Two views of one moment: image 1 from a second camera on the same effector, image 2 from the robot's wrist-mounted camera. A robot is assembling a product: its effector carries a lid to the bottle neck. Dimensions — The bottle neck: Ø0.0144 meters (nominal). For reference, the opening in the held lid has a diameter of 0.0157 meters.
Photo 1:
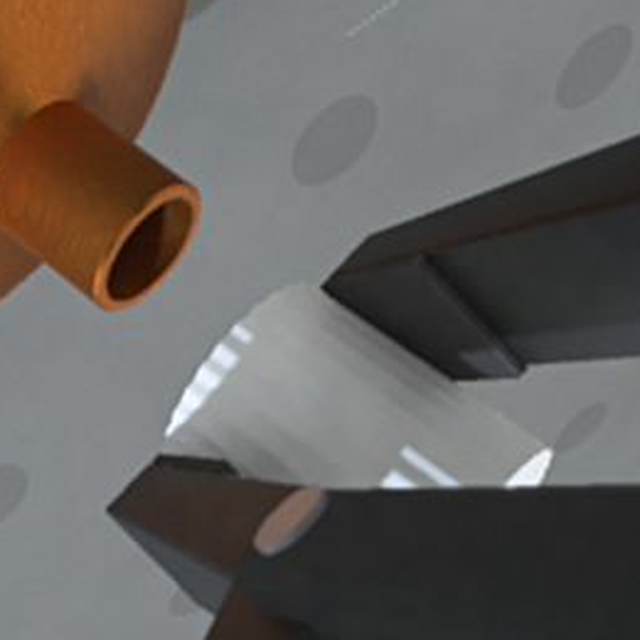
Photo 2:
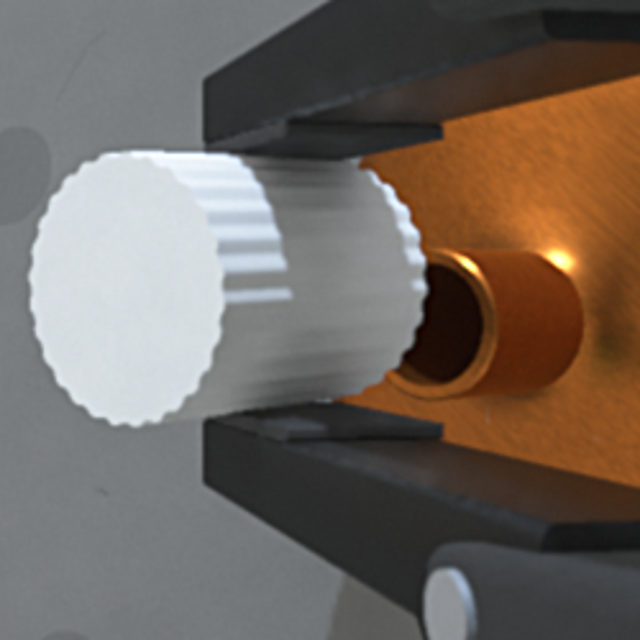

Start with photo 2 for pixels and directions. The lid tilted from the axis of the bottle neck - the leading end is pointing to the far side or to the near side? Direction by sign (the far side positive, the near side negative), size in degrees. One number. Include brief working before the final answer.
If it were straight, the lid would be seen about 38° from end-on
It's seen about 37° from end-on
Its tail end leans 38 - 37 = 1° to the near side, so its leading end points to the far side
Answer: +1
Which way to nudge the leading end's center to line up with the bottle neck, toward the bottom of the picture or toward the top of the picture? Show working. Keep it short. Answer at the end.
Leading end at (322,278), bottle neck at (427,324)
Gap along the axis ≈ 15.3 mm
Pushed straight on, it lands at (423,278)
Its miss has a component of 45.9 px toward the top of the picture
Scale that way ≈ 10.64 px/mm
Offset = 45.9 / 10.64 = 4.3 mm
Answer: down
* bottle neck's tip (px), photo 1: (150,250)
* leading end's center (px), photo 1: (240,380)
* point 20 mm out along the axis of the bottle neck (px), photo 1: (312,375)
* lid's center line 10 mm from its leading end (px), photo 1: (328,446)
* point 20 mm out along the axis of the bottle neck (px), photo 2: (292,328)
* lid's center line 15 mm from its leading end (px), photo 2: (206,284)
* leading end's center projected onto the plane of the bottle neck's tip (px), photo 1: (119,284)
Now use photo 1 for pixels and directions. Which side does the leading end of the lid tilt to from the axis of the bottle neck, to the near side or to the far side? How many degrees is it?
0 deg
